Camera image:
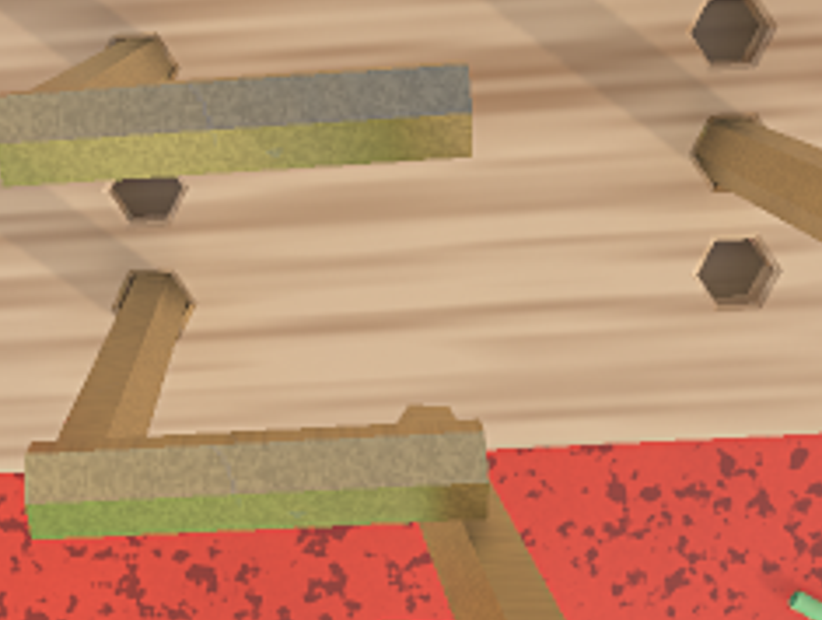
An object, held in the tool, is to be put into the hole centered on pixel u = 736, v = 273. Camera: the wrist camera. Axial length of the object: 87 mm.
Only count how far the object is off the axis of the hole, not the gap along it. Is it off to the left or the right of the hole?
left
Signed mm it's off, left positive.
35.1 mm
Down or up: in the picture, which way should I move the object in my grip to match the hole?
up
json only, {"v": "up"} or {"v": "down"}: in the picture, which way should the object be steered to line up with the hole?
{"v": "up"}
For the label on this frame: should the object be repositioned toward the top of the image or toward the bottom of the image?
Top
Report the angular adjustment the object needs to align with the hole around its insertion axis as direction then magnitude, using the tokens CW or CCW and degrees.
CCW 6.0
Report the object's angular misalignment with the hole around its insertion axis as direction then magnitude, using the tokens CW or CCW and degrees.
CW 6.0
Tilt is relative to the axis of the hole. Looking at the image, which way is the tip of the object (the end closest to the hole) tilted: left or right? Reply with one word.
left
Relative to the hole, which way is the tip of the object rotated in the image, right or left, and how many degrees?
Left, 2.6 degrees
